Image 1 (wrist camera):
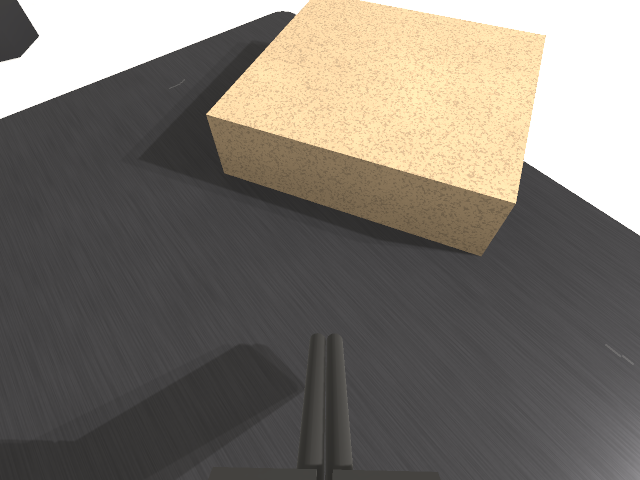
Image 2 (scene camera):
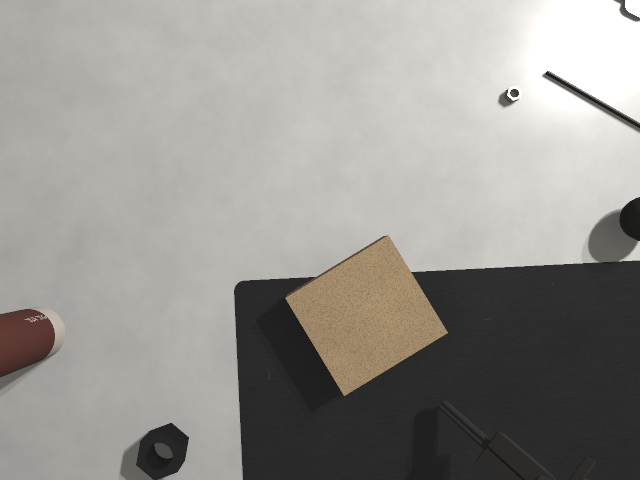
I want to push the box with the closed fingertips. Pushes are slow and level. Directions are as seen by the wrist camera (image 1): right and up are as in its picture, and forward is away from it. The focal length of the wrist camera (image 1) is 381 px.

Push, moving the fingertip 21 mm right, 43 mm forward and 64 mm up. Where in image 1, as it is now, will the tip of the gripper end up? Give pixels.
[376, 160]

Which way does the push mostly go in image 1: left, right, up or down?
up

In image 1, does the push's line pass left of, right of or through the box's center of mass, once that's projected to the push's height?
Through it

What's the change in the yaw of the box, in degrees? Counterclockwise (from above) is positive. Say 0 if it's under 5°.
0

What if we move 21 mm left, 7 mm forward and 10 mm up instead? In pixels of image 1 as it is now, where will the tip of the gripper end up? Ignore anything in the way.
[254, 319]
